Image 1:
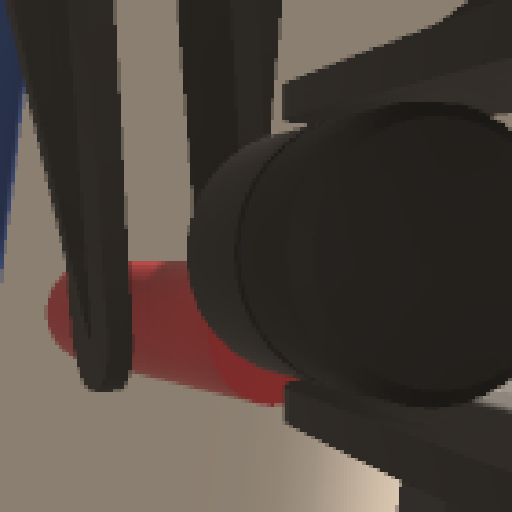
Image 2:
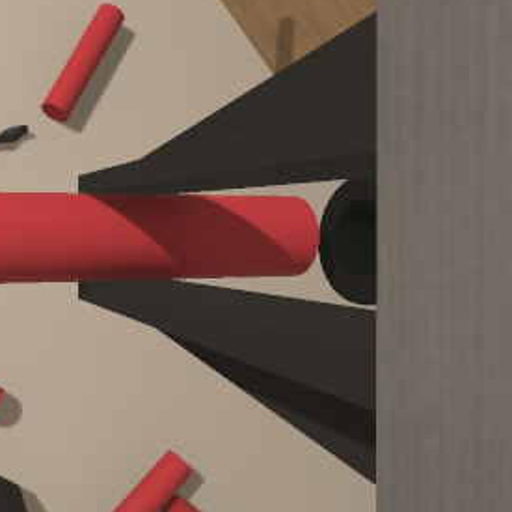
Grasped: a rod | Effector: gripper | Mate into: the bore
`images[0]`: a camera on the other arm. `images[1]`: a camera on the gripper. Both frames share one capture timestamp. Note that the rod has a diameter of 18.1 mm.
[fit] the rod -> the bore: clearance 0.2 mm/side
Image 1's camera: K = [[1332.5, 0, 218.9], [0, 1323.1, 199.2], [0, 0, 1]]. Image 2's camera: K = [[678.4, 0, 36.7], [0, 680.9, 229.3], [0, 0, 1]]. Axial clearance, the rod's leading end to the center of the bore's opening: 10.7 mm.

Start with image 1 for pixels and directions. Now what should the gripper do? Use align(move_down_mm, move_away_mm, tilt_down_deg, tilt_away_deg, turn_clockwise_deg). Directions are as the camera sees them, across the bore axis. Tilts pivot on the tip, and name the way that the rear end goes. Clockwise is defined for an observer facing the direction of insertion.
align(-9.9, -1.1, -1, 4, 0)
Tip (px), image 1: [276, 333]
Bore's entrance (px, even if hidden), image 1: [304, 253]
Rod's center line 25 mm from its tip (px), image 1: [205, 324]
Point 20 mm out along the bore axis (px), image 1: [250, 253]
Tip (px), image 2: [292, 236]
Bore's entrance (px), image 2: [363, 238]
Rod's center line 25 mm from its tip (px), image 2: [193, 236]
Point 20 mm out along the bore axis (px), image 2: [284, 231]
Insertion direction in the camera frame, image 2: [0.96, 0.07, 0.28]
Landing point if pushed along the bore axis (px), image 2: [331, 239]
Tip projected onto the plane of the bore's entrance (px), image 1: [307, 338]
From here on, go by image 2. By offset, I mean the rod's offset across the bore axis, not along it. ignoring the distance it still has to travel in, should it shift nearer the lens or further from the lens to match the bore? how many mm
nearer the lens, 10 mm
